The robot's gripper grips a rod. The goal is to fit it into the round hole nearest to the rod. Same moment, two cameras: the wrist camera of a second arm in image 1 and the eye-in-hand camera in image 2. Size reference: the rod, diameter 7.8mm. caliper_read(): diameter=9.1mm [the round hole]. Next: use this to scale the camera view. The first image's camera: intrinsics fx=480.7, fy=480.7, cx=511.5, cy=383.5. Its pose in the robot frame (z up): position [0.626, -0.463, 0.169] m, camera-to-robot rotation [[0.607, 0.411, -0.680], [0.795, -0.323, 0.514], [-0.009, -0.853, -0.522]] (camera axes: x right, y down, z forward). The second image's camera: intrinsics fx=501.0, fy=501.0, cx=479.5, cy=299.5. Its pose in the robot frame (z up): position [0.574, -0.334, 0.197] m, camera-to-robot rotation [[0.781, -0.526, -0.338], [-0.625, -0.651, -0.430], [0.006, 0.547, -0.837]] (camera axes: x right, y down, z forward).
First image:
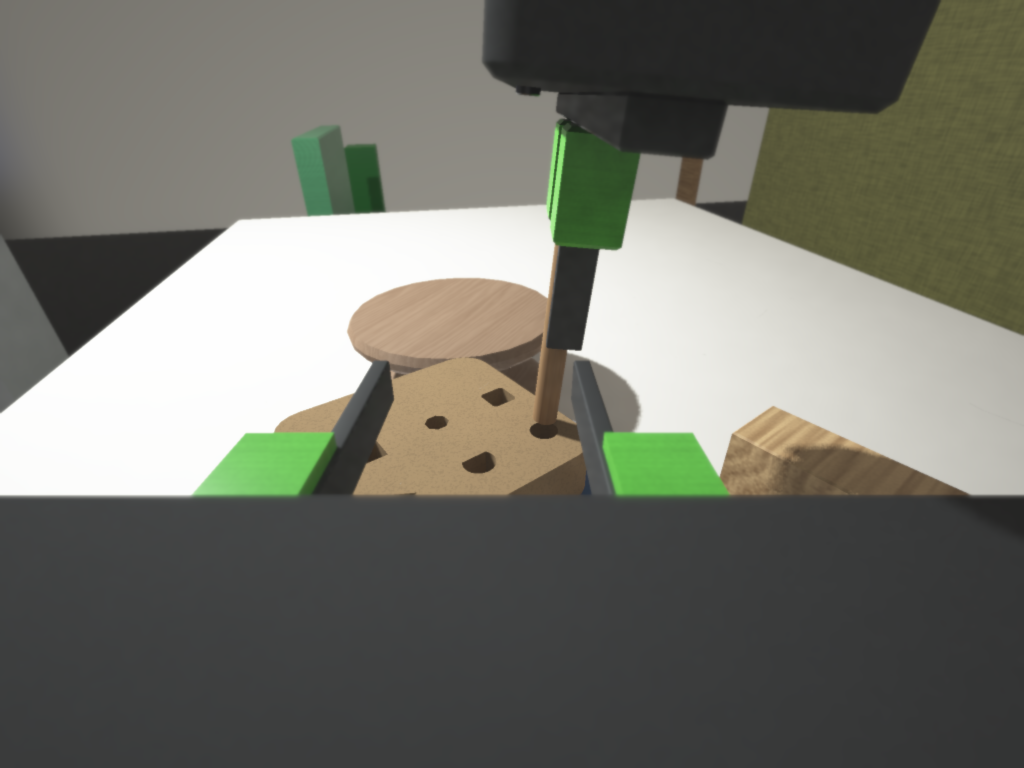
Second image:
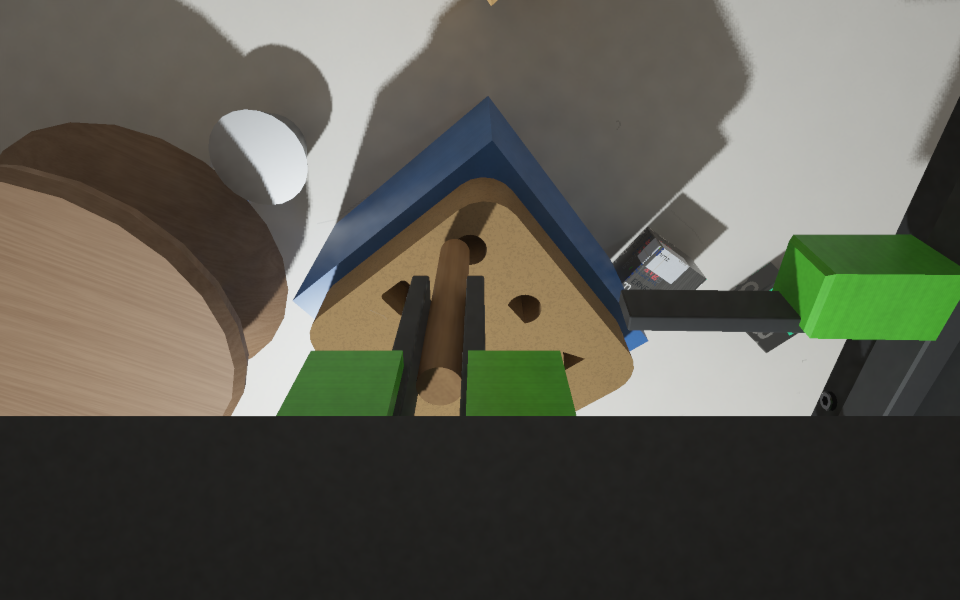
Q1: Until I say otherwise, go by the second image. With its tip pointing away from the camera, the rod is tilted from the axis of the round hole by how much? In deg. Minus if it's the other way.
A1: 5

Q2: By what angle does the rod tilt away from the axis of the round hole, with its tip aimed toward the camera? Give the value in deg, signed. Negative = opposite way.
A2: -5

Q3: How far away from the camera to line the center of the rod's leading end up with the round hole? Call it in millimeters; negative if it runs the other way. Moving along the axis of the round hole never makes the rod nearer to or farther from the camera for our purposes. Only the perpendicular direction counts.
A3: 0.1

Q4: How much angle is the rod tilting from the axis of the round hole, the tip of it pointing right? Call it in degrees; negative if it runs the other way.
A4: 1
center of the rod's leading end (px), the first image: x=544, y=417
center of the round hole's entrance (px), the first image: x=543, y=430
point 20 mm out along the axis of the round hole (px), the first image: x=545, y=376
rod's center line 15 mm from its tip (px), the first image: x=550, y=377
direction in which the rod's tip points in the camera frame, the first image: [-0.08, 0.85, 0.52]
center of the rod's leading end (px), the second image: x=455, y=252
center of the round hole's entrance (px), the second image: x=470, y=250
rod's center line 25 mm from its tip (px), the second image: x=450, y=296
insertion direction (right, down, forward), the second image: [-0.01, -0.55, 0.84]
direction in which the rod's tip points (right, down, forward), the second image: [0.00, -0.47, 0.88]
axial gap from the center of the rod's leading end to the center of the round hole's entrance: 2.0 mm
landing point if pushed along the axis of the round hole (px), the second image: x=455, y=249
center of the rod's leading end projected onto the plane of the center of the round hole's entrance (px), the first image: x=544, y=422

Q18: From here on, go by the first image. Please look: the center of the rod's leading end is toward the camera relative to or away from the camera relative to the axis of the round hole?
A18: away
